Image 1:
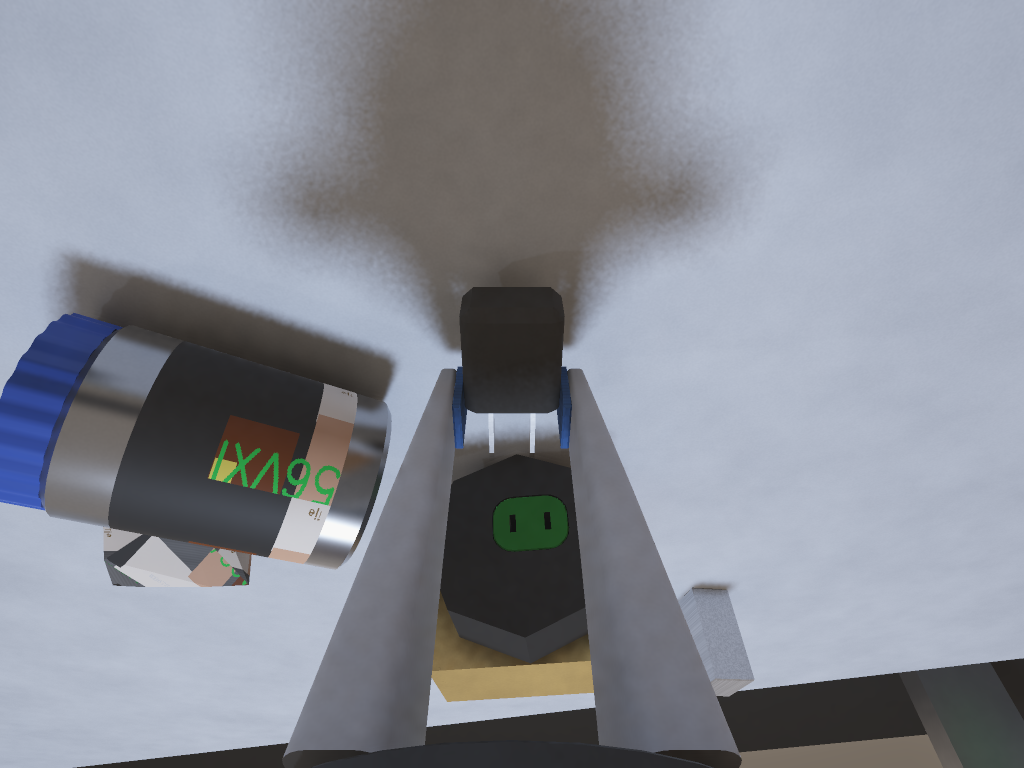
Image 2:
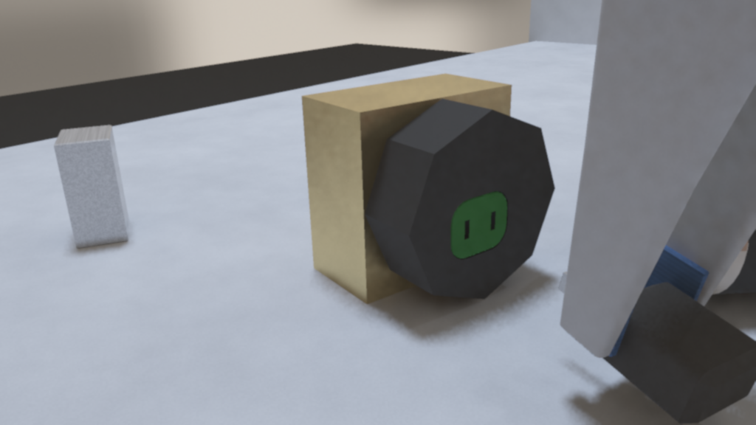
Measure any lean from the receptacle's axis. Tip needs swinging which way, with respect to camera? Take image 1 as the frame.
Away from the camera.
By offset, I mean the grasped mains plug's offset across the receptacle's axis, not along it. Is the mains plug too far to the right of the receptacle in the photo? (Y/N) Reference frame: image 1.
N
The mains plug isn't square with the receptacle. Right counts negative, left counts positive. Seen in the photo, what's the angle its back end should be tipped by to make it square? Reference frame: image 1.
6°
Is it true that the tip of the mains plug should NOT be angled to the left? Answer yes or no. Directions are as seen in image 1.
yes
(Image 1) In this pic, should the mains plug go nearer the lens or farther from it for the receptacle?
Nearer
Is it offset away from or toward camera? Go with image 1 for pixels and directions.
Away
